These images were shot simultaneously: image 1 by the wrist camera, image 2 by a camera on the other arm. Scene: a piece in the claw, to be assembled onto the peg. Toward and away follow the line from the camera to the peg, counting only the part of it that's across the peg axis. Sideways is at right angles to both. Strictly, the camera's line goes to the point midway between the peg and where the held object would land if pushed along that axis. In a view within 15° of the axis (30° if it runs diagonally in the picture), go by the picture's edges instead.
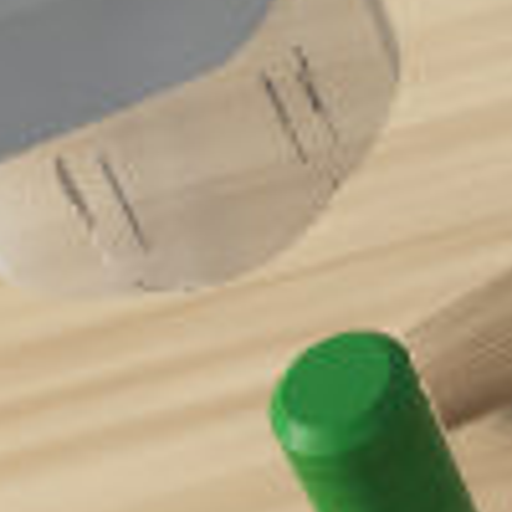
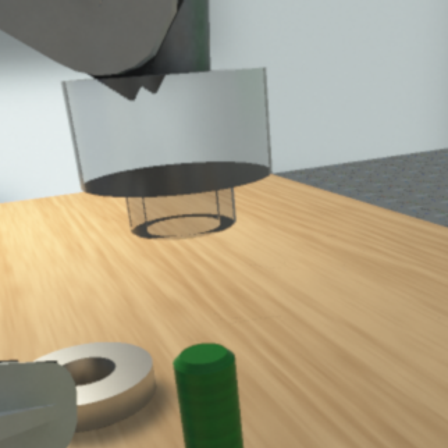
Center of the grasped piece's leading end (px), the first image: (220, 192)
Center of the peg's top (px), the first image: (335, 380)
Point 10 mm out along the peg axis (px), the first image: (299, 302)
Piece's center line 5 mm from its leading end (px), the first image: (198, 146)
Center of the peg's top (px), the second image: (203, 352)
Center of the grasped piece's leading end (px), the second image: (183, 225)
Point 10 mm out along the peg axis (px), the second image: (197, 303)
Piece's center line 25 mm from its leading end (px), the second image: (164, 69)
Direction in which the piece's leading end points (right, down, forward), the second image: [0.06, 0.91, 0.41]
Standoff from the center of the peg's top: 24 mm
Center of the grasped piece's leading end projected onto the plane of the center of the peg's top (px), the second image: (198, 350)
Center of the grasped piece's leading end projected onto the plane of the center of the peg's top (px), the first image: (316, 388)
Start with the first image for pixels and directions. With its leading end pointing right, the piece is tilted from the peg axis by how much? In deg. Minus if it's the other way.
0
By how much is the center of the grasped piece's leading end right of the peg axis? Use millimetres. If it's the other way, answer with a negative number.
-2
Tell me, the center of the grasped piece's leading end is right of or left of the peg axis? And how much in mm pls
Left, 2 mm
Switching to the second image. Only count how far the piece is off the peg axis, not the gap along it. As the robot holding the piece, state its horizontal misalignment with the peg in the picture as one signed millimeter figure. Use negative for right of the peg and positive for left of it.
+1 mm
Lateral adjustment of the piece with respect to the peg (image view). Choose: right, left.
Right
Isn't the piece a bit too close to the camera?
No
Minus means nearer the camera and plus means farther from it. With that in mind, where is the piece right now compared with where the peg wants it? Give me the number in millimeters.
+1 mm
